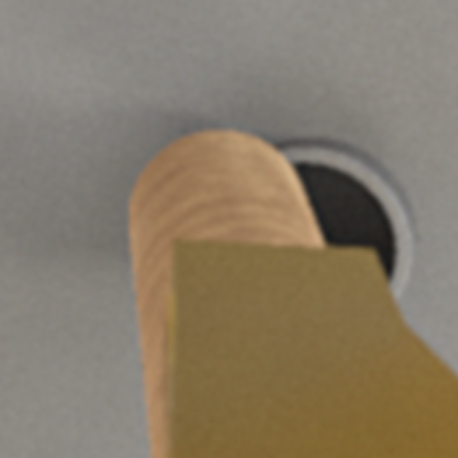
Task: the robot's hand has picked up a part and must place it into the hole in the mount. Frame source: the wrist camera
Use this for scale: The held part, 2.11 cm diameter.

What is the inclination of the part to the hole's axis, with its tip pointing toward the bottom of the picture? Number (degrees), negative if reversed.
-1
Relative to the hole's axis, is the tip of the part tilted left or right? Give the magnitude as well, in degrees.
left, 19 deg
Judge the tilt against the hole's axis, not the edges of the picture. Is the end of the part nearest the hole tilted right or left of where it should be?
left
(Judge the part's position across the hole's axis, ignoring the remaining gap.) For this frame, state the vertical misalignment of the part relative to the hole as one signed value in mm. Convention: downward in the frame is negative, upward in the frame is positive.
+4.4 mm
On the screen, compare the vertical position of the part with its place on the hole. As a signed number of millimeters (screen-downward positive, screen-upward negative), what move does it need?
+4.4 mm
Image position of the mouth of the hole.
(307, 247)
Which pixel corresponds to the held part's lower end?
(216, 214)
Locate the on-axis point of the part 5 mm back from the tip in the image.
(219, 228)
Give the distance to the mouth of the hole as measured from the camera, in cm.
21.1 cm
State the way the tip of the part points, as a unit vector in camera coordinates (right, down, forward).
[0.02, -0.38, 0.93]
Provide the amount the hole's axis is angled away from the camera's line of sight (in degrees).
22 deg
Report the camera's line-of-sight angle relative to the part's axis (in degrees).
20 deg
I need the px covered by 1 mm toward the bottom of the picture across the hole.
7.8
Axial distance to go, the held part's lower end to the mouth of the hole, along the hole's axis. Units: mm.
4.4 mm
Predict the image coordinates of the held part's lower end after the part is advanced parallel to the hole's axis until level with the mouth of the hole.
(225, 203)
